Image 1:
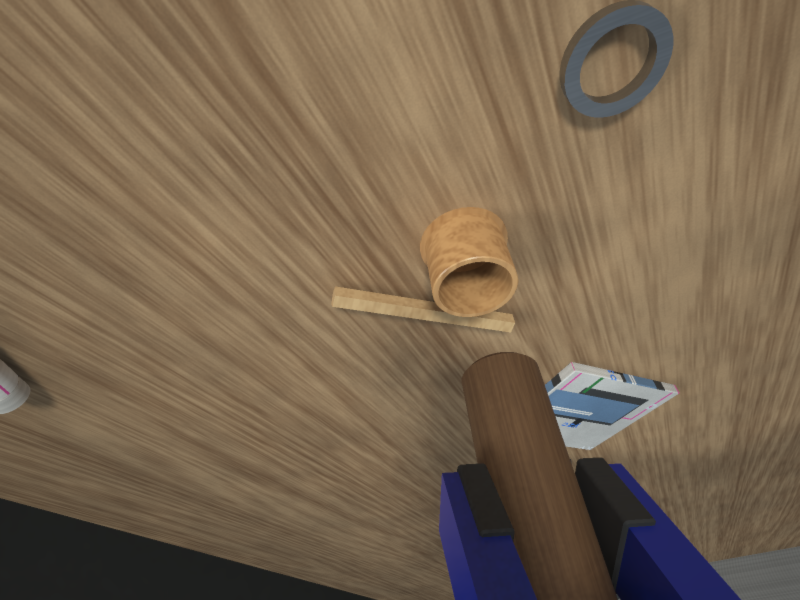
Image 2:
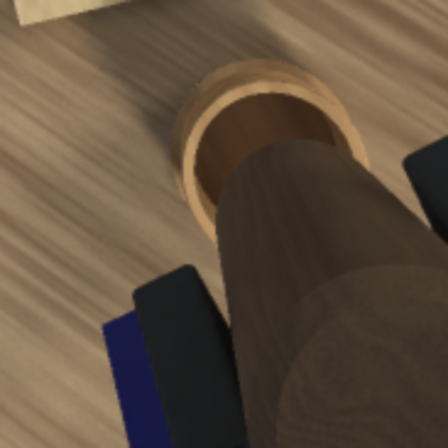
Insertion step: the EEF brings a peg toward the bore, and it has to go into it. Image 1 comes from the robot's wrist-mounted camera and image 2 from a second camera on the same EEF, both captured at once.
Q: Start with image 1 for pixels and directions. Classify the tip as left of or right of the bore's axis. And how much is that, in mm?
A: right, 0.4 mm
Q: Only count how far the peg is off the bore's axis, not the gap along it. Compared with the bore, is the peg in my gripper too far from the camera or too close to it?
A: It's too close to the camera.
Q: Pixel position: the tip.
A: (498,371)
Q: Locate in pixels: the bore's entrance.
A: (475,289)
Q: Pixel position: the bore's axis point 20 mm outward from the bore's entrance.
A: (486,329)
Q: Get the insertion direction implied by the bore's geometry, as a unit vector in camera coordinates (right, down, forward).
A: [-0.08, -0.74, 0.67]
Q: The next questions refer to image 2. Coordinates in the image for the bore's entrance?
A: (274,174)
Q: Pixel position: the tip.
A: (302,226)
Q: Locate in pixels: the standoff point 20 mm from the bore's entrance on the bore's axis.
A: (285,194)
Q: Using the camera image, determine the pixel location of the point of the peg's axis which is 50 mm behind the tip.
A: (357,330)
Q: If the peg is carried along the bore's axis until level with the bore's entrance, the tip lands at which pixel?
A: (278,180)
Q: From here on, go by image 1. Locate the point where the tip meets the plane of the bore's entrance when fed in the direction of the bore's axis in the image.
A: (476,287)
